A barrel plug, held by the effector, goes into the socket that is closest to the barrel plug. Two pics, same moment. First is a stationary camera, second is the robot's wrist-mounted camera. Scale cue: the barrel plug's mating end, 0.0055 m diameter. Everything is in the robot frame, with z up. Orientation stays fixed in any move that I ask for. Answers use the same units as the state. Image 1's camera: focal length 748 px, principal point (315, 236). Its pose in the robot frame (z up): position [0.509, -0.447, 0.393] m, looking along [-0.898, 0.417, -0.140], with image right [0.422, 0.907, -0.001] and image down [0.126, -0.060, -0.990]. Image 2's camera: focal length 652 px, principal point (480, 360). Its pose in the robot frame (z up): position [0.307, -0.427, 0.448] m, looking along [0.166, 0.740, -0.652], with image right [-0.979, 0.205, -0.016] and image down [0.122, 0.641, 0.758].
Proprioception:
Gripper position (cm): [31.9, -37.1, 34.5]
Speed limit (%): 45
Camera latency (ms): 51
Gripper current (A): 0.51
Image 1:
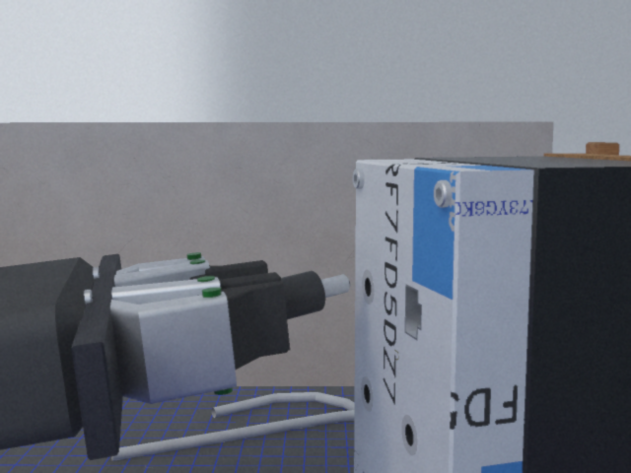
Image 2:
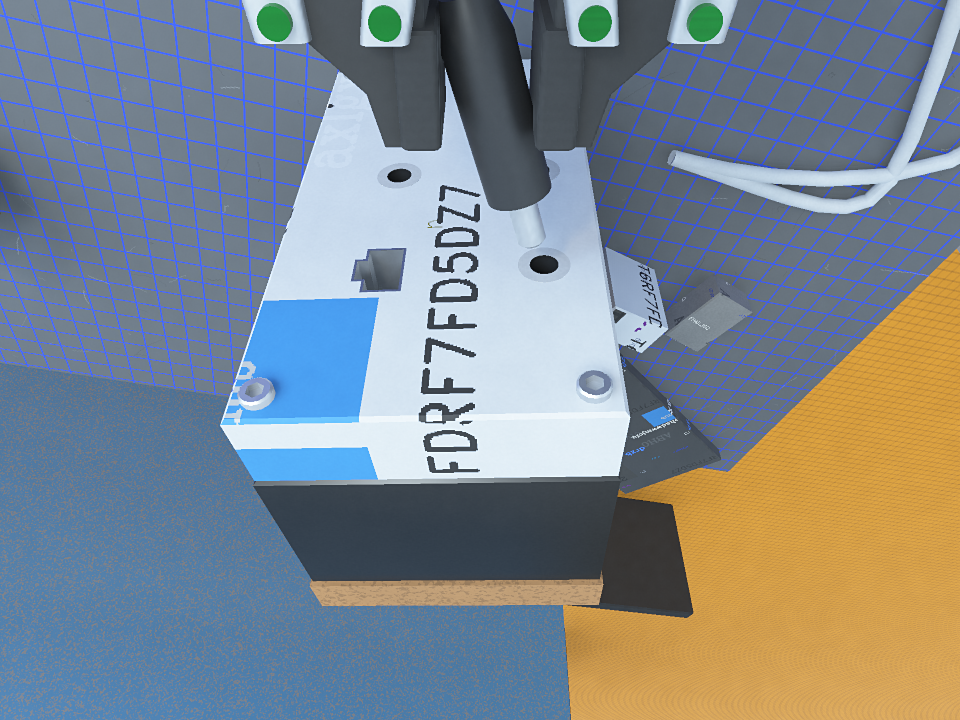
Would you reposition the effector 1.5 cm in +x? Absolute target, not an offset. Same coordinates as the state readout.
[33.4, -37.1, 34.5]
